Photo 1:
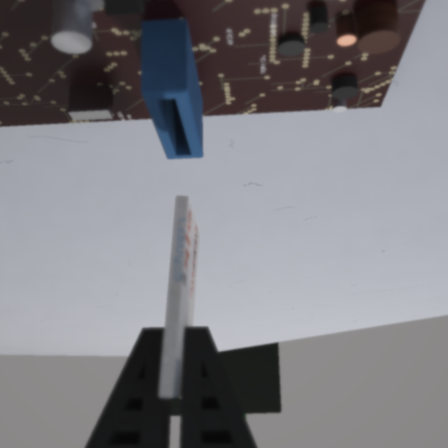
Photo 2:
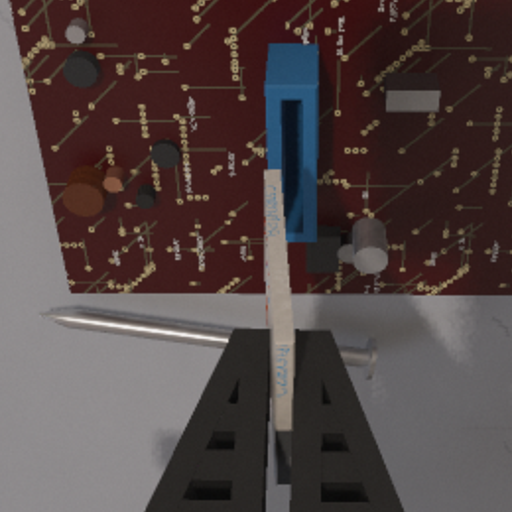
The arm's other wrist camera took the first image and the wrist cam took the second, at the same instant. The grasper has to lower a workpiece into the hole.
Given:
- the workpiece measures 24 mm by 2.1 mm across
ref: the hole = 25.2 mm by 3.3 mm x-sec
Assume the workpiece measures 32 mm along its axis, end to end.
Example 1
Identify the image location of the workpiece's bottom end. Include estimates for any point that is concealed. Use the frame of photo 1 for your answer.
x=189, y=216
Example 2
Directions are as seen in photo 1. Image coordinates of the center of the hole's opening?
x=175, y=130
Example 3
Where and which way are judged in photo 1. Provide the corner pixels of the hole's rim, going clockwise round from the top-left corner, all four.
x=156, y=99, x=175, y=98, x=191, y=154, x=176, y=155
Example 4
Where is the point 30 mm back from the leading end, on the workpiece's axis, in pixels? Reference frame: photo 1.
x=175, y=385
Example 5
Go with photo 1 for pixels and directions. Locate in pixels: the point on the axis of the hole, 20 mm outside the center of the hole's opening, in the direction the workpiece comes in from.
x=176, y=231
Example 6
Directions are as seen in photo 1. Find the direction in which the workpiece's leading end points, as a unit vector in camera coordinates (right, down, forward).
[0.07, -0.97, 0.25]
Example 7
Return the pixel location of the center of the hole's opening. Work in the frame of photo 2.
x=292, y=169
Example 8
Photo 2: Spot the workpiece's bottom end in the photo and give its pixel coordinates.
x=272, y=239
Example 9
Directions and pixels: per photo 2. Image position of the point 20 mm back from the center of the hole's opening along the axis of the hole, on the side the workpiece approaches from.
x=288, y=251
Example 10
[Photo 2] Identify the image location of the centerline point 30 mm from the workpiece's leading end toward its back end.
x=283, y=405
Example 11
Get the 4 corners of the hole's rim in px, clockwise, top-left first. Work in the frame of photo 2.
x=280, y=99, x=302, y=99, x=303, y=233, x=283, y=233
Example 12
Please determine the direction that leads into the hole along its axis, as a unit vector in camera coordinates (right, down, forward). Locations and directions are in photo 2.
[0.00, -0.59, 0.81]
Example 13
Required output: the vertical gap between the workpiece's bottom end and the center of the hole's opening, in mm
17 mm
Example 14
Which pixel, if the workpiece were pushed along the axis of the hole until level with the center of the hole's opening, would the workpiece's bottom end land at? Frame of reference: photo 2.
x=277, y=170
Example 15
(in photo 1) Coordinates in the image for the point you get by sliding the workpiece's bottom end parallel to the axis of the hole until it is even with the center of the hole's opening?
x=188, y=129
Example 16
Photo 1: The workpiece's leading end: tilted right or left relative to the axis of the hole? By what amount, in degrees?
right, 5°
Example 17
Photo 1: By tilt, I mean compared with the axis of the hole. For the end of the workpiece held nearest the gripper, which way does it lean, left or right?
left
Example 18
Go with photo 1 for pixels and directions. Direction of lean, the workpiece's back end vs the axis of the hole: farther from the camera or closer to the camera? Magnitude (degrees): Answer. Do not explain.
0°
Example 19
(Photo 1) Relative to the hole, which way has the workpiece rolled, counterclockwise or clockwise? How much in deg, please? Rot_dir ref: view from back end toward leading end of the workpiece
clockwise, 1°
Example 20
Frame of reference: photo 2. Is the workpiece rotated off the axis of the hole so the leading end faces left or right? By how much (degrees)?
left, 5°
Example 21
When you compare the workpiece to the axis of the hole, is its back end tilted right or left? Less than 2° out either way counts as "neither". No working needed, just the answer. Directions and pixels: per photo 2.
right
